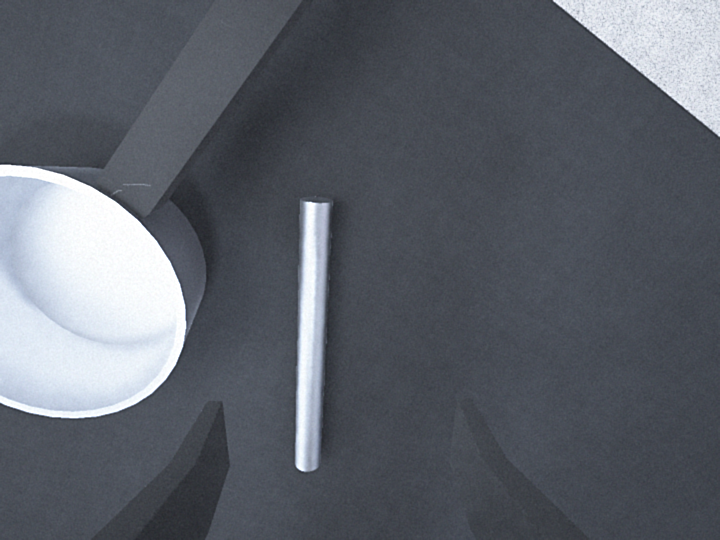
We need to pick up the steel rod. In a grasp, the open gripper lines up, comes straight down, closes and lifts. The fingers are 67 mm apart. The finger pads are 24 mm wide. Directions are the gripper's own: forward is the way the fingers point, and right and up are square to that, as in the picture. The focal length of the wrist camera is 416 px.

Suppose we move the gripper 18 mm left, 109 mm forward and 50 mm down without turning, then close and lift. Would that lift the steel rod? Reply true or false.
true
